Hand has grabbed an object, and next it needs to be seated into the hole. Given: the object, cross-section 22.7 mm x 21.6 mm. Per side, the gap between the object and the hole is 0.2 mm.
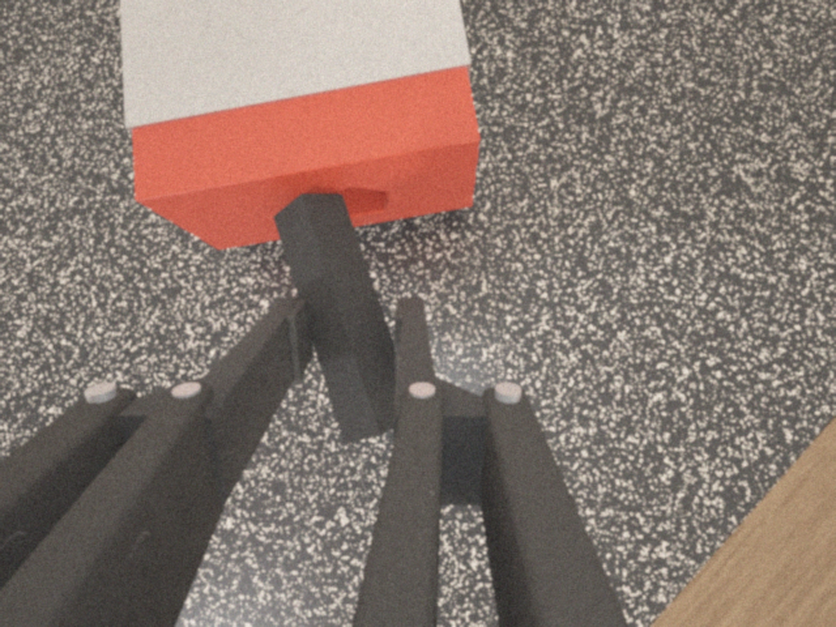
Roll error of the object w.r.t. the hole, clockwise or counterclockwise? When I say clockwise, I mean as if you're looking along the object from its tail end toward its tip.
Clockwise
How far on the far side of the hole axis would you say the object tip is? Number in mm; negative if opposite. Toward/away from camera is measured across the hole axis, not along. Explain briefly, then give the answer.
Tip at (309, 207), hole at (357, 203)
Gap along the axis ≈ 3.0 mm
Pushed straight in, it lands at (308, 199)
Its miss has a component of 8.4 px toward the camera
Scale that way ≈ 1.32 px/mm
Offset = 8.4 / 1.32 = 6.4 mm
Final answer: -6.4
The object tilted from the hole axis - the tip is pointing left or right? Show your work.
Tip at (309, 207)
50 mm back along its center line: (358, 355)
If it were straight, that would be at (327, 362)
The difference has a component of 31.4 px right
At about 3.36 px/mm, that's 31.4 / 3.36 = 9.3 mm
Its tail end leans asin(9.3 / 50) = 11° that way, so its tip points left
Final answer: Left
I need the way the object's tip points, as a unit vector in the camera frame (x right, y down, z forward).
[-0.33, -0.93, 0.16]
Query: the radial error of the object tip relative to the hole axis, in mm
16.9
